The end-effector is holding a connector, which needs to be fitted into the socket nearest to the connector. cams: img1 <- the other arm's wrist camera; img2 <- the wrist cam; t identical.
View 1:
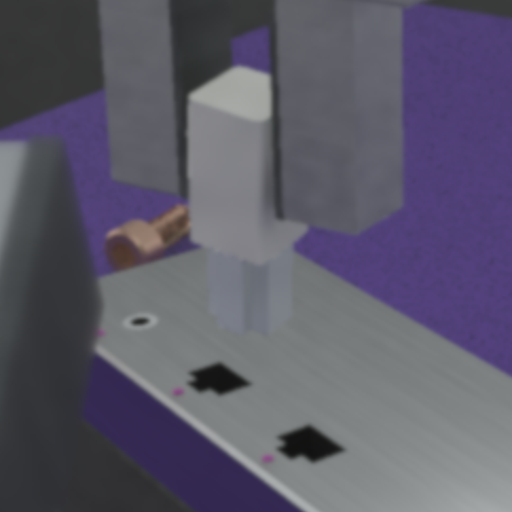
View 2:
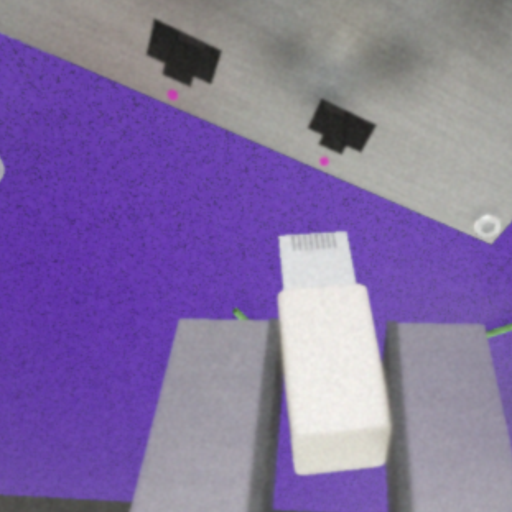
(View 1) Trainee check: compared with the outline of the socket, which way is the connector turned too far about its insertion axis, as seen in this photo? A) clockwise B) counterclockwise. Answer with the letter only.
B
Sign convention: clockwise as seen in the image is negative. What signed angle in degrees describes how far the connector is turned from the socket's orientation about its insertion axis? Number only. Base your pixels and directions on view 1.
24
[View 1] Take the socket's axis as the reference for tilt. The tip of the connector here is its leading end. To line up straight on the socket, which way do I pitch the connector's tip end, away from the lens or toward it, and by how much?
Toward the lens, 9°
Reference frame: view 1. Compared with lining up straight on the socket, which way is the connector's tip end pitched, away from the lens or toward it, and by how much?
Away from the lens, 9°
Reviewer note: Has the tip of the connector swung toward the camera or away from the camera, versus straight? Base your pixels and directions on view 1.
The tip has swung 9° away from the camera.
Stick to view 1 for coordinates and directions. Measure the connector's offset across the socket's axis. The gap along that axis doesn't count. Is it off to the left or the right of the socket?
left
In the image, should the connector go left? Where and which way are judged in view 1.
No
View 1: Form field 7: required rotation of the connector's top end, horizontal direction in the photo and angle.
Left, 4°
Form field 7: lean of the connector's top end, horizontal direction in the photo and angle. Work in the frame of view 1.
Right, 4°
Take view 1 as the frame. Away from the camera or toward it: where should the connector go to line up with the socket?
Away from it
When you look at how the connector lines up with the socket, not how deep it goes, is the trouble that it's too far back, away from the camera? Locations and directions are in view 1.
No
